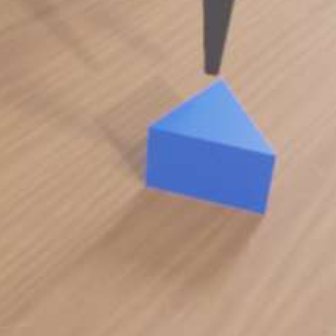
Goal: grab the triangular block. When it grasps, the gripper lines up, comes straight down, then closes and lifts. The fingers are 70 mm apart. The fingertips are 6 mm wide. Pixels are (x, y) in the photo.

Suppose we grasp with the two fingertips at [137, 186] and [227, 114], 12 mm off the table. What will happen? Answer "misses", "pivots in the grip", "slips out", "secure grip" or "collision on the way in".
secure grip
